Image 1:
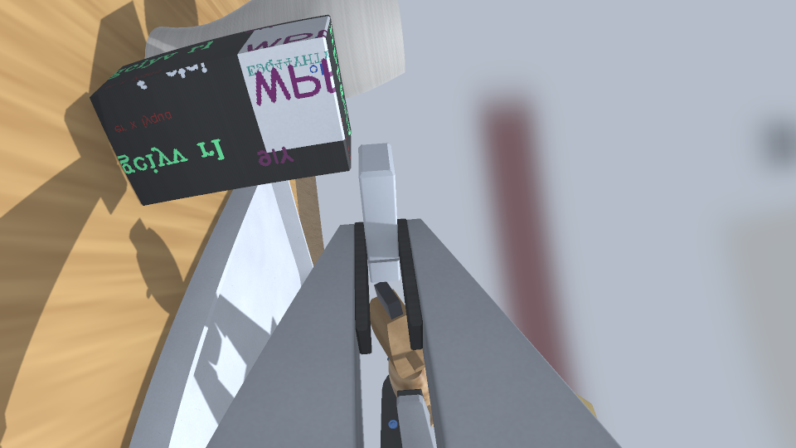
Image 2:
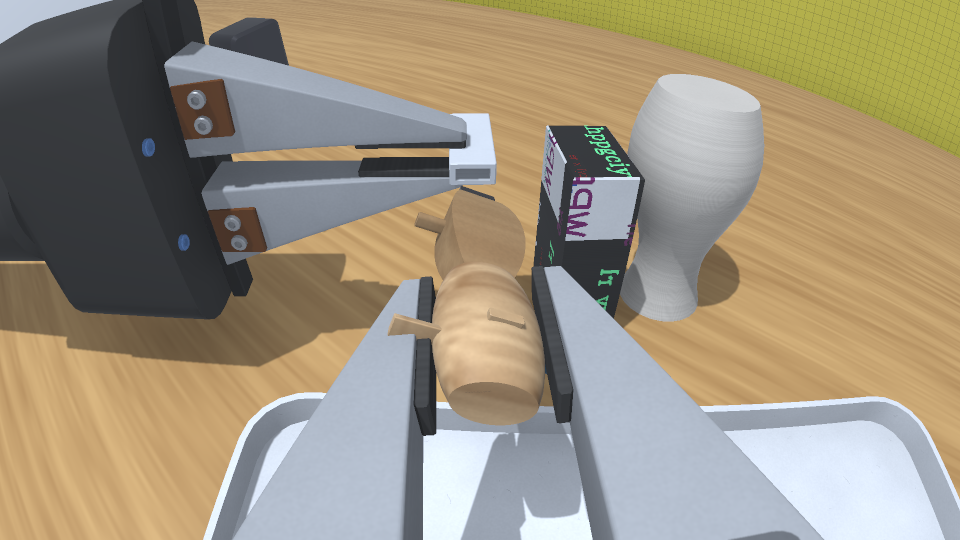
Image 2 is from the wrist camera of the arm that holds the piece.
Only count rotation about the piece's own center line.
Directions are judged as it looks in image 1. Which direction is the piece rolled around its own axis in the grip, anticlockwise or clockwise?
anticlockwise

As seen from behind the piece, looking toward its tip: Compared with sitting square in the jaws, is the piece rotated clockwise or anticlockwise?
clockwise

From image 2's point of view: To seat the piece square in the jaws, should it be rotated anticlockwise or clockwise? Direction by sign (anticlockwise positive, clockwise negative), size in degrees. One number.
26.7

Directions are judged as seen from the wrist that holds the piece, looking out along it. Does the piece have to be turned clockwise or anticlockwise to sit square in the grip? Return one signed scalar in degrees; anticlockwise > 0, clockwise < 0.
26.7
